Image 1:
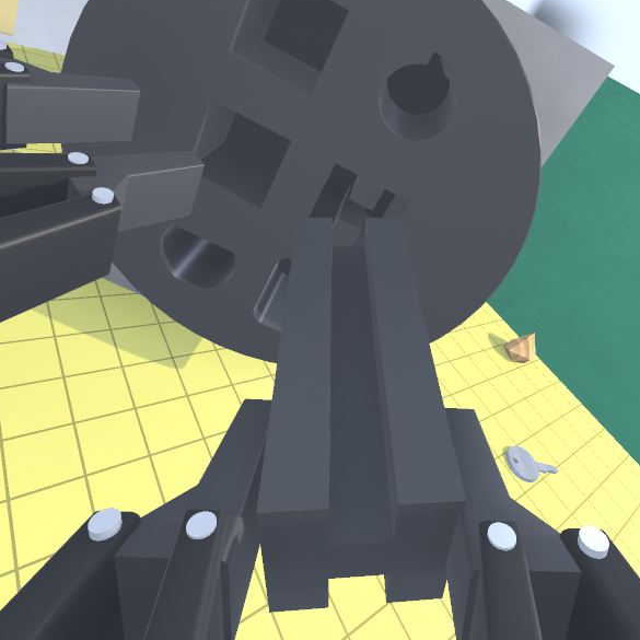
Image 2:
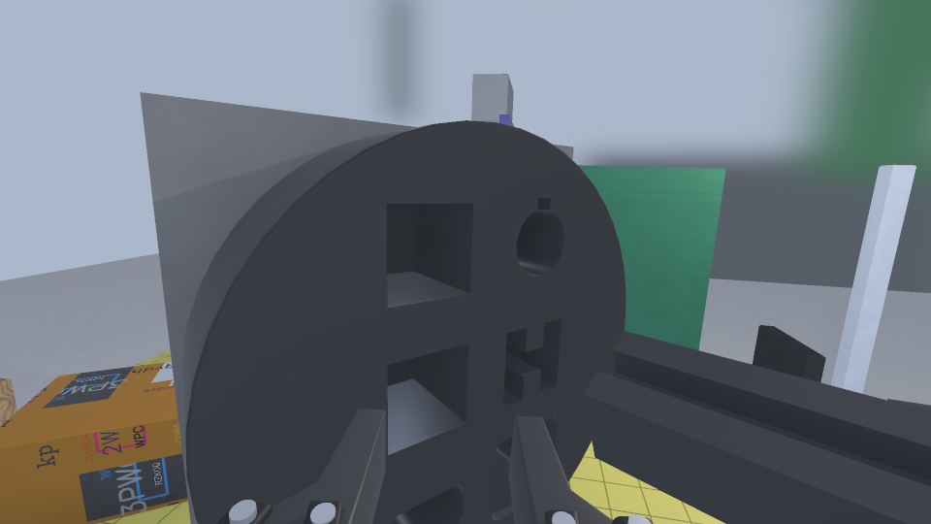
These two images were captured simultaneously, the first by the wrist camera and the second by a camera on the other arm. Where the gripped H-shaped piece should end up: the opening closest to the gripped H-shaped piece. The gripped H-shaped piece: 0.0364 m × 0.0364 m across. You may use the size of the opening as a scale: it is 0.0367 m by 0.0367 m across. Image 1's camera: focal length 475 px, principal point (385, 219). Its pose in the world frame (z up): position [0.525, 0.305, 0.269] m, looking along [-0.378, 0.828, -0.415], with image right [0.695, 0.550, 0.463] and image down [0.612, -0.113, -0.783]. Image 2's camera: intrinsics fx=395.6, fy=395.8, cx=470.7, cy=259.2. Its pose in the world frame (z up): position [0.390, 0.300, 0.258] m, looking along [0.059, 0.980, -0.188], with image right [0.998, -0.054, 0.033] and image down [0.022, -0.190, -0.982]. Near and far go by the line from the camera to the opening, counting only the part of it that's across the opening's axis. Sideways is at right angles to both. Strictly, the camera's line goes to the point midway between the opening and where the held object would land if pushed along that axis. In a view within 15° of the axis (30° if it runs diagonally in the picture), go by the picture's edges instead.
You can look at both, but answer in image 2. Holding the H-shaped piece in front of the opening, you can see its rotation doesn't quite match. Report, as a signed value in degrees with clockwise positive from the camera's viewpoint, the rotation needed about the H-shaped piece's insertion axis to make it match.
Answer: +24 degrees

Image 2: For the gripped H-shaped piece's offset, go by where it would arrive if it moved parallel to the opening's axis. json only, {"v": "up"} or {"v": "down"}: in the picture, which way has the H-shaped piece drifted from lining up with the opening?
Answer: {"v": "up"}

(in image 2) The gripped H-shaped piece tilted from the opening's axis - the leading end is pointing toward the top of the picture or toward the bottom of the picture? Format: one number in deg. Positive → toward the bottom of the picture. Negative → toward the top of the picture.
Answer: +6

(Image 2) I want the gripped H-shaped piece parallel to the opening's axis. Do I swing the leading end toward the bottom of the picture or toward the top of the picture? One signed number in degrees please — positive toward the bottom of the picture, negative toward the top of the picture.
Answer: -6

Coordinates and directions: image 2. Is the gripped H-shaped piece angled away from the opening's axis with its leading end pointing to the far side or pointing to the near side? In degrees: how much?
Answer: 8° to the near side

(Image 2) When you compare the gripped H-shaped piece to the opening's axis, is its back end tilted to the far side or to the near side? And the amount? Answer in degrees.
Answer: 8° to the far side

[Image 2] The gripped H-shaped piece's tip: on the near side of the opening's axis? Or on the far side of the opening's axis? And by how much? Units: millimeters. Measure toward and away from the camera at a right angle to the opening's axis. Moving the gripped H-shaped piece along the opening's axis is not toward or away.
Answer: 1 mm to the far side

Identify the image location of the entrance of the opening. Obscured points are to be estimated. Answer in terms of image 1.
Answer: (354, 215)

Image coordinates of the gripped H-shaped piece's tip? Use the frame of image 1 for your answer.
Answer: (348, 259)

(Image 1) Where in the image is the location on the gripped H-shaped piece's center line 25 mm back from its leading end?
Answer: (349, 303)

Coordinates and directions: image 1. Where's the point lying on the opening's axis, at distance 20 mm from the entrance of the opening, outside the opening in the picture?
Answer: (348, 236)

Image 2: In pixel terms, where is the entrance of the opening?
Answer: (533, 361)

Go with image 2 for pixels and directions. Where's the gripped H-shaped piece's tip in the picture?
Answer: (610, 393)

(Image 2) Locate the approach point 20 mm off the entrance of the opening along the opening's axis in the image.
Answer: (566, 378)

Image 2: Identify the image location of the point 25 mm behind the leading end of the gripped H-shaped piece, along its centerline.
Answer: (677, 418)

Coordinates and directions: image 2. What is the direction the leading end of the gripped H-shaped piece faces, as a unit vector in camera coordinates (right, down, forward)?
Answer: [-0.73, -0.14, 0.67]

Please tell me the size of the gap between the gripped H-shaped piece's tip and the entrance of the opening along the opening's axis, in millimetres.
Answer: 41

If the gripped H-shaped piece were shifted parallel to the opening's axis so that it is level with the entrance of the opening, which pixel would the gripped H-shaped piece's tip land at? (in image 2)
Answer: (536, 356)

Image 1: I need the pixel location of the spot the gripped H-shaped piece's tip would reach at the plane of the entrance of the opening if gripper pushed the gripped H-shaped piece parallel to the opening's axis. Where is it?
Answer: (360, 214)

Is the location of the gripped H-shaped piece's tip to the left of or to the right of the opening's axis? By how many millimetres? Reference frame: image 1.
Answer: 2 mm right

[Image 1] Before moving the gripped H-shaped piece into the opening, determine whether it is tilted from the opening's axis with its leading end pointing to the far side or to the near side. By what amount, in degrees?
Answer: 1° to the near side

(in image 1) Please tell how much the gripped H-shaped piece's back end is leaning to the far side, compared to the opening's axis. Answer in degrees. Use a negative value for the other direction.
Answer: +1
